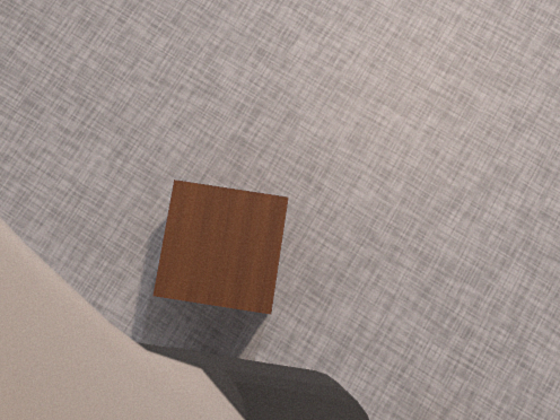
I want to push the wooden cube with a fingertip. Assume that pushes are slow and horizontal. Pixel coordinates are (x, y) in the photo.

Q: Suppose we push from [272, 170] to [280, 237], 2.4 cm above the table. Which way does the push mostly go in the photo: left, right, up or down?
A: down

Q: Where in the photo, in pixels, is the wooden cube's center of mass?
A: [224, 250]

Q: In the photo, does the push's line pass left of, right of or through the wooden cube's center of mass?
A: Right of it

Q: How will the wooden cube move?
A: It slides, and turns clockwise by about 25° (seen from above).
